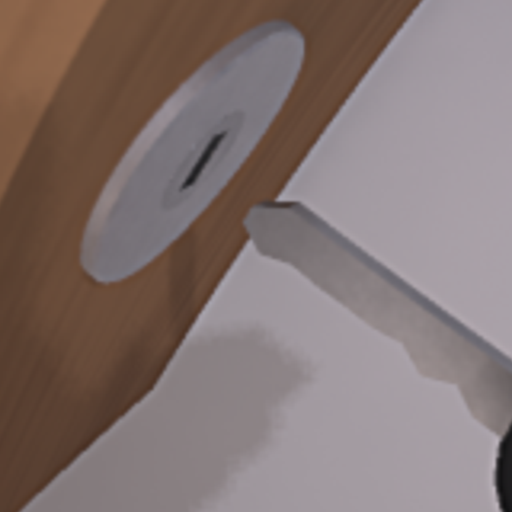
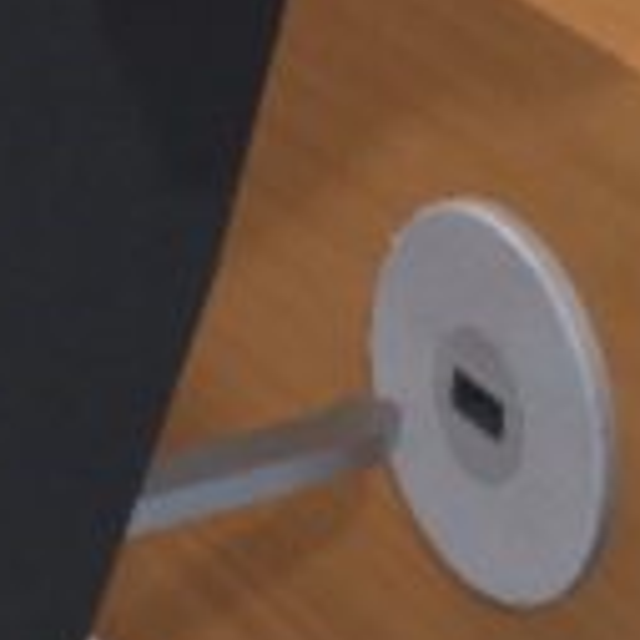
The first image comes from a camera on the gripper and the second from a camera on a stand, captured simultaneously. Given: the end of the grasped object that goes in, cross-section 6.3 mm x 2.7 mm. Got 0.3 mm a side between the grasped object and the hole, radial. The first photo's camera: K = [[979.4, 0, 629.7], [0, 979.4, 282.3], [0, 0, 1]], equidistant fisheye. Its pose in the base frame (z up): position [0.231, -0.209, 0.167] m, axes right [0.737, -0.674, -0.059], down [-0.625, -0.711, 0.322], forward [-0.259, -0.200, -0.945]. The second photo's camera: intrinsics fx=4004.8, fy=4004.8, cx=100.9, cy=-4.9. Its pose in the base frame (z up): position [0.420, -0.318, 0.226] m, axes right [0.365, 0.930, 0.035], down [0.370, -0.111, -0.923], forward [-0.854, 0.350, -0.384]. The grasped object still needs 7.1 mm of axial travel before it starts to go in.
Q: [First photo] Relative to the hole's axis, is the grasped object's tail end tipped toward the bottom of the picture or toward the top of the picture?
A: Up
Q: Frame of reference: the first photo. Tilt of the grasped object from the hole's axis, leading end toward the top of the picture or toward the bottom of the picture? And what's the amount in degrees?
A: 3 deg down
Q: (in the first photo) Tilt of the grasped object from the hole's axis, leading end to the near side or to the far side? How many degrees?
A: 1 deg to the far side
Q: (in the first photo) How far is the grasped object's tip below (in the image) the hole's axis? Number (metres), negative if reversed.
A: 0.001
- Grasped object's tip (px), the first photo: [253, 211]
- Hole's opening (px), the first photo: [203, 160]
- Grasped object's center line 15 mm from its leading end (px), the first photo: [377, 304]
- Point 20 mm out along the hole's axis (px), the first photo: [359, 292]
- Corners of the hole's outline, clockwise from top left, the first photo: [212, 136], [228, 129], [194, 183], [177, 191]
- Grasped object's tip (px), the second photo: [394, 419]
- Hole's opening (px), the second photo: [478, 405]
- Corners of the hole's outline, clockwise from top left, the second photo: [454, 365], [505, 405], [502, 446], [451, 405]
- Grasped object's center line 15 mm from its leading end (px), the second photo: [224, 466]
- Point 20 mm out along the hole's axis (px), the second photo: [247, 461]
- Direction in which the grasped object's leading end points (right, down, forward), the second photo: [0.85, -0.17, 0.49]
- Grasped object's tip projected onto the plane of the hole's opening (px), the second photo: [474, 399]
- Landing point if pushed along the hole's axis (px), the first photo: [199, 165]
